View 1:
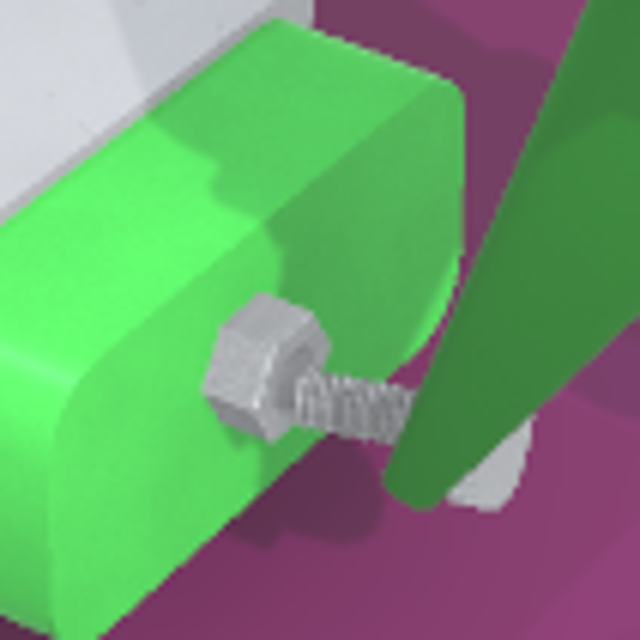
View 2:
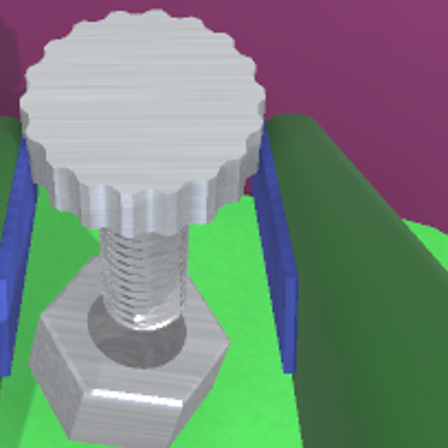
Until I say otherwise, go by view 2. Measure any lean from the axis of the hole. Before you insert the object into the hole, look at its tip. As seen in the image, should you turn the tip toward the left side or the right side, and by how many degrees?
The left side, 10 degrees

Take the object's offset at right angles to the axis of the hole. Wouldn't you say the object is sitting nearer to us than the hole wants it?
No

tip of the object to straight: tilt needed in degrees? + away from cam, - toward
-6°
